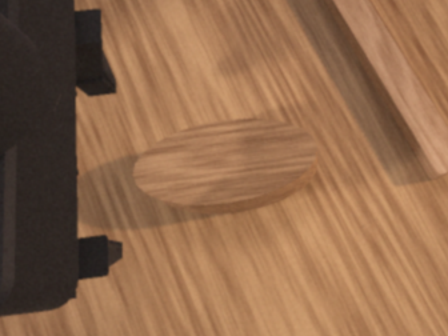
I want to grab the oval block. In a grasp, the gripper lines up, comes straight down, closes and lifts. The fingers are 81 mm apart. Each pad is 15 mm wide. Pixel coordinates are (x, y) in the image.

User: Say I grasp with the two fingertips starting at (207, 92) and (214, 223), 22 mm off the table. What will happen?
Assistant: It's held firmly, and lifts cleanly.
